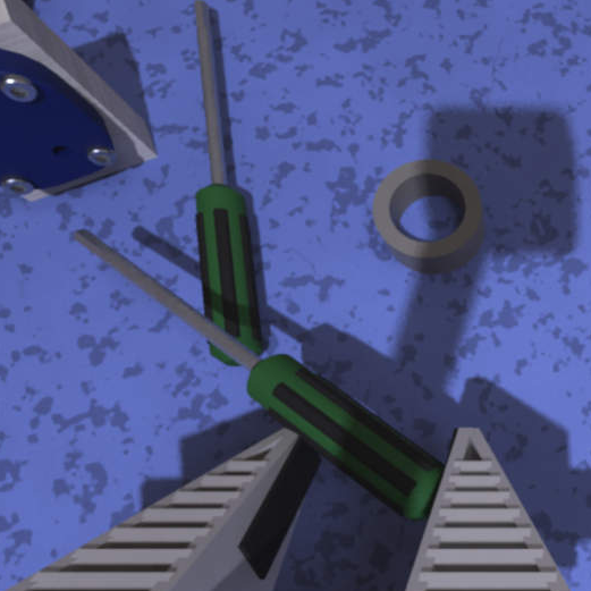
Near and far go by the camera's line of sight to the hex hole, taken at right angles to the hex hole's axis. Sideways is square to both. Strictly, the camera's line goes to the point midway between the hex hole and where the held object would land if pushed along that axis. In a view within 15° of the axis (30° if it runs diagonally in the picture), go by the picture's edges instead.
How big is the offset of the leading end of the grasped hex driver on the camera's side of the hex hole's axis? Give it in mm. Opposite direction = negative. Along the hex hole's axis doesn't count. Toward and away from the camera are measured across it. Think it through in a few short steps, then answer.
Tip at (82, 235), hex hole at (62, 151)
Gap along the axis ≈ 27.3 mm
Pushed straight in, it lands at (49, 144)
Its miss has a component of 7.3 px nearer to the camera
Scale that way ≈ 3.14 px/mm
Offset = 7.3 / 3.14 = 2.3 mm
Final answer: 2.3
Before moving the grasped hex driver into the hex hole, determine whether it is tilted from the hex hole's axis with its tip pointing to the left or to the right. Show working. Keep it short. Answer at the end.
Tip at (82, 235)
50 mm back along its center line: (221, 339)
If it were straight, that would be at (146, 417)
The difference has a component of 93.2 px to the right
At about 5.31 px/mm, that's 93.2 / 5.31 = 17.6 mm
Its rear end leans asin(17.6 / 50) = 21° that way, so its tip points to the left
Final answer: left
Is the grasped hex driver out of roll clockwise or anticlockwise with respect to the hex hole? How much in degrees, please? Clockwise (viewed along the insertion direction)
anticlockwise, 1°
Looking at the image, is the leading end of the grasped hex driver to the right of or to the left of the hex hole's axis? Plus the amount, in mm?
left, 1.8 mm
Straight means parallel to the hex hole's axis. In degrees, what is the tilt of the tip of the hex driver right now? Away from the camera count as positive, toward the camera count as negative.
+23°
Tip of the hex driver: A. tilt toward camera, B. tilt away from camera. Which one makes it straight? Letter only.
A
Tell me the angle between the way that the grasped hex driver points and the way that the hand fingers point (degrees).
60°
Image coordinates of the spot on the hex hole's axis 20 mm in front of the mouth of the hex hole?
(85, 216)
